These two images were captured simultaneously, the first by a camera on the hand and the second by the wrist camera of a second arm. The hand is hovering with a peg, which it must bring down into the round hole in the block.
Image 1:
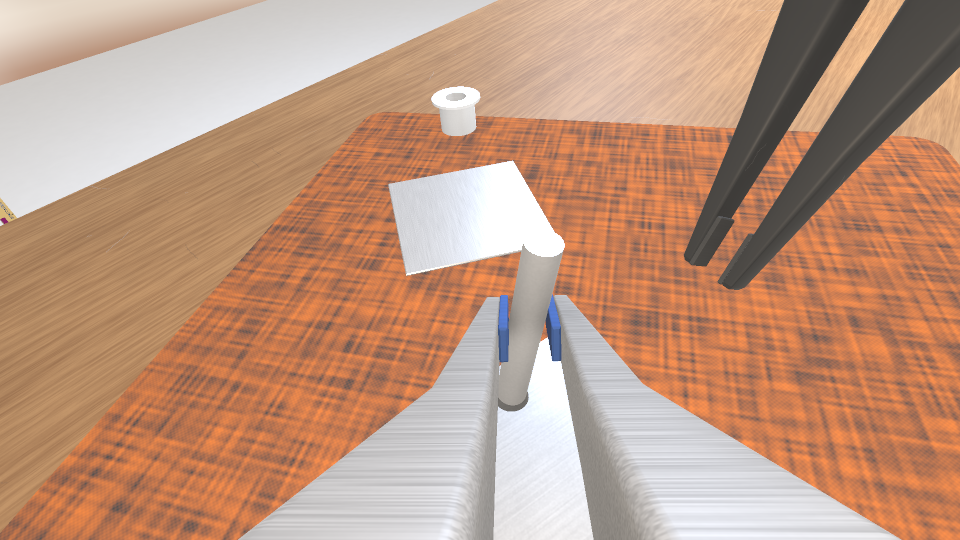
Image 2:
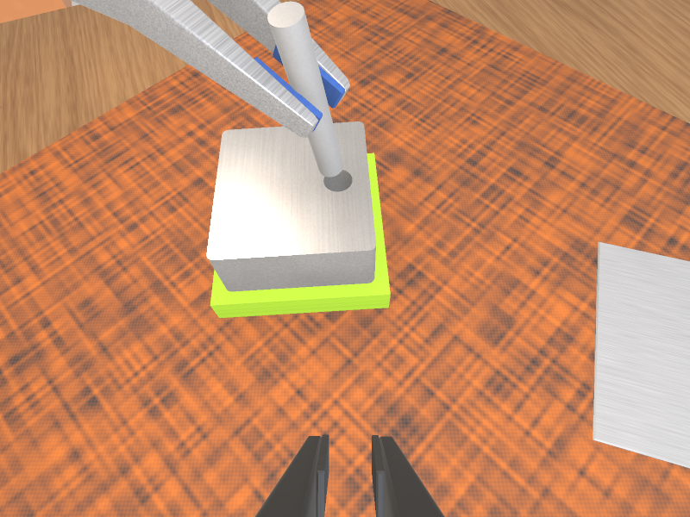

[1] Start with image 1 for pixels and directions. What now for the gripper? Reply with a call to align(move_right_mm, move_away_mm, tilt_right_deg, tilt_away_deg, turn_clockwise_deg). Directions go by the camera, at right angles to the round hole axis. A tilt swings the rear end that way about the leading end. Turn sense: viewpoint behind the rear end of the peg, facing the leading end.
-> align(-0.1, 2.7, -8, 3, 0)
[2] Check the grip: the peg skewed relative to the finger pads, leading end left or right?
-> Left
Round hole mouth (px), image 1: (511, 396)
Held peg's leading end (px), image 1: (511, 391)
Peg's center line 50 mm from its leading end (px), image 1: (534, 287)
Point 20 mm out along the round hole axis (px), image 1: (509, 359)
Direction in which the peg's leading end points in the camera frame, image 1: [-0.07, 0.71, 0.70]
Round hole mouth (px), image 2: (337, 180)
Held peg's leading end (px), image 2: (331, 166)
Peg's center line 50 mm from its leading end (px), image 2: (300, 62)
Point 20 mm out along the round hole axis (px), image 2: (335, 144)
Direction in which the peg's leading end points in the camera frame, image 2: [0.15, 0.41, 0.90]
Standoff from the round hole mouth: 6.6 mm
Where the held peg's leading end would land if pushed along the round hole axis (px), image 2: (332, 177)
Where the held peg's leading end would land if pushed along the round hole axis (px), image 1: (512, 403)
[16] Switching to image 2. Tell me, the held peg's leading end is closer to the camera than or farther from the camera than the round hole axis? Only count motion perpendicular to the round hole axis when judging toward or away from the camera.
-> Farther
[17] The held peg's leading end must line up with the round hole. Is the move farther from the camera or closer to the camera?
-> Closer
